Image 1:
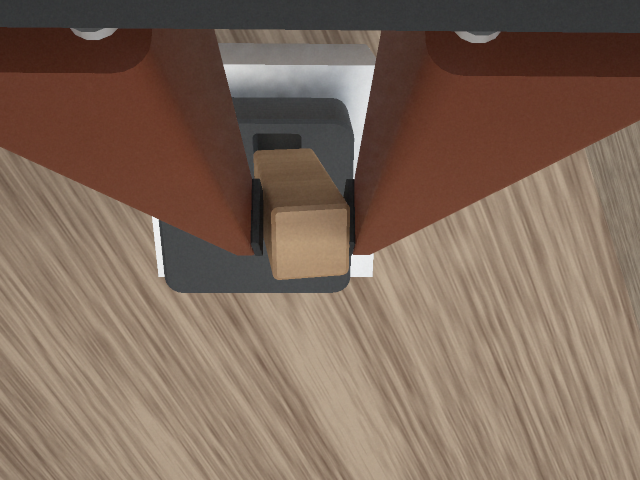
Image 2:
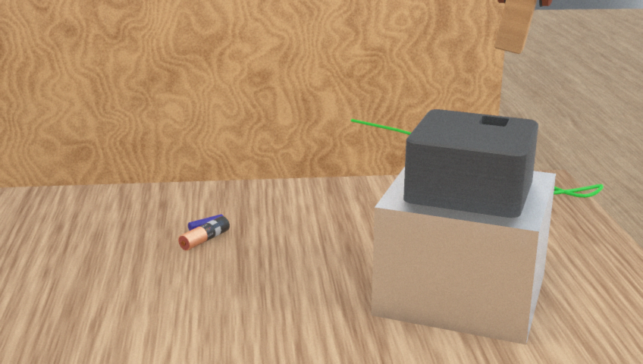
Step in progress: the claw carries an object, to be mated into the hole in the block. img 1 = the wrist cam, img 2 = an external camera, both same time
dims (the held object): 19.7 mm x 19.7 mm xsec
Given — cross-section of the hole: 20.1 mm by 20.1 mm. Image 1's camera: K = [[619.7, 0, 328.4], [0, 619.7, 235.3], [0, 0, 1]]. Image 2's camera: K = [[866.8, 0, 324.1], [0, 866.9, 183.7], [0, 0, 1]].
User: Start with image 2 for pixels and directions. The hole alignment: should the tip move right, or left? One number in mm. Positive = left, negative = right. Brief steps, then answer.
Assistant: Tip at [508, 48], hole at [493, 121]
Gap along the axis ≈ 53.1 mm
Pushed straight in, it lands at [502, 118]
Its miss has a component of 8.3 px right
Scale that way ≈ 1.37 px/mm
Offset = 8.3 / 1.37 = 6.1 mm
Answer: 6.1
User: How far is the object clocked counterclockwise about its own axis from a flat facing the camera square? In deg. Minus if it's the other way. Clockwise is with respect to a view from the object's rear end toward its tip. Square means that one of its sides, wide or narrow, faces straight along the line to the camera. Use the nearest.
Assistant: -5
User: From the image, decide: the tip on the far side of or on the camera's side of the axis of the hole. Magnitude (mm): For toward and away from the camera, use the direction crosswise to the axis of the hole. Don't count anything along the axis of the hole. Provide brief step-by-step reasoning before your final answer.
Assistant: Image 2: tip at [508, 48], hole at [493, 121]
Image 1: tip at [284, 177], hole at [277, 157]
Let g be the gap along the axis, d the offset away from image 2's camera, and s the offset to the right in image 2
s ≈ 6.1 mm
In image 2 it looks 53.0 mm out along the axis: 0.95 g + 0.31 d = 53.0
In image 1 it looks 6.1 mm out along the axis: 0.28 g - 0.91 d - 0.3 s = 6.1
Solving: g = 53.3 mm, d = 7.7 mm
Answer: 7.7 mm to the far side
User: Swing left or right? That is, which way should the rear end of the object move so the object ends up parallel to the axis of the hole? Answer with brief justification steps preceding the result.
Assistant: Tip at [508, 48]
30 mm back along its center line: [519, 8]
If it were straight, that would be at [512, 7]
The difference has a component of 7.1 px right
At about 1.44 px/mm, that's 7.1 / 1.44 = 4.9 mm
Its rear end leans asin(4.9 / 30) = 9° that way, so its tip points left
Answer: Left
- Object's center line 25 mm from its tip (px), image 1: [294, 202]
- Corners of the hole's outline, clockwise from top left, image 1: [252, 133], [301, 133], [301, 180], [254, 180]
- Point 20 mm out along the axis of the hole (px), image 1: [274, 172]
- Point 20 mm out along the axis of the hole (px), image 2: [496, 95]
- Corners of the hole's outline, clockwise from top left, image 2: [482, 115], [509, 118], [505, 126], [478, 123]
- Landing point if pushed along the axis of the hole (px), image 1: [289, 137]
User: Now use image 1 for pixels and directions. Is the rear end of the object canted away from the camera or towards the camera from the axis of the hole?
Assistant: Towards
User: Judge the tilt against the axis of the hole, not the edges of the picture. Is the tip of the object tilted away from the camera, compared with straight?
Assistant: Yes
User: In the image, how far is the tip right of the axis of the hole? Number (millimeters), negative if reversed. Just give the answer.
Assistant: 3.5
